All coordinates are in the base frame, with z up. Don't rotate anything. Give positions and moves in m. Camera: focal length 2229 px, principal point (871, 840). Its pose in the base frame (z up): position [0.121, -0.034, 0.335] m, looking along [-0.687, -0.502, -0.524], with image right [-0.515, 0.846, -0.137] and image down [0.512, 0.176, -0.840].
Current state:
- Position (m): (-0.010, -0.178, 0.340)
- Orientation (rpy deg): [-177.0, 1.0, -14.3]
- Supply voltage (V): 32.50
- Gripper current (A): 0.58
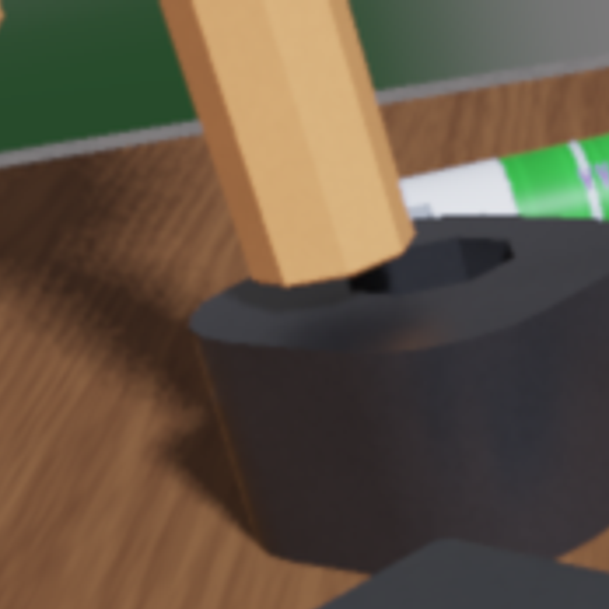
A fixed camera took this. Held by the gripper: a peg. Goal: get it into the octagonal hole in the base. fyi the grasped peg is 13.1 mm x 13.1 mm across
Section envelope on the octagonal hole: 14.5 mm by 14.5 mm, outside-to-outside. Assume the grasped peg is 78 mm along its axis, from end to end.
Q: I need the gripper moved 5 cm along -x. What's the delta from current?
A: (-0.050, 0.000, 0.000)

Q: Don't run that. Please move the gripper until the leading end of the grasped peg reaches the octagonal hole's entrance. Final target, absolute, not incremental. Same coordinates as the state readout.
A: (-0.018, -0.176, 0.337)
